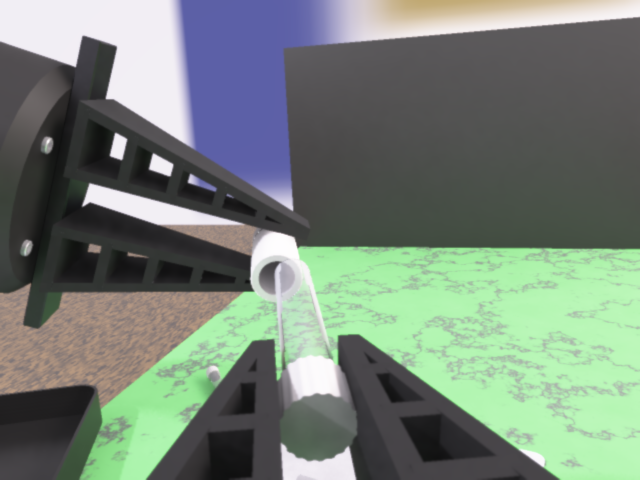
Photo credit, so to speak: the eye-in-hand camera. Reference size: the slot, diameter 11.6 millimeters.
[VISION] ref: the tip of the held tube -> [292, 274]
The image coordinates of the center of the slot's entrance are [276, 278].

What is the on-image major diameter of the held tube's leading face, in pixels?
32 px
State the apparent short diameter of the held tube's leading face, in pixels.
30 px
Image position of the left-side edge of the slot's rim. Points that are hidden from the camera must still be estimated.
[258, 280]
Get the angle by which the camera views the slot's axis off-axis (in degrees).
20°
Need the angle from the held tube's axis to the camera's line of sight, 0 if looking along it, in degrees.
20°
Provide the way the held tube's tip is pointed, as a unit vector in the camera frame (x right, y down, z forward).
[-0.11, -0.29, 0.95]
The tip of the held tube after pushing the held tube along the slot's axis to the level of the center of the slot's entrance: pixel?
[291, 267]
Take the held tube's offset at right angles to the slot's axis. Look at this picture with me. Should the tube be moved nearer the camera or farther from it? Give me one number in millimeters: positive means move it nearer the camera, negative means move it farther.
-3.0 mm
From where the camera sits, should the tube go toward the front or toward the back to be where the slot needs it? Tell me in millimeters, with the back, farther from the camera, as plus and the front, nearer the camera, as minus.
+3.0 mm
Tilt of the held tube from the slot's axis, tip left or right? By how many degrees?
0°
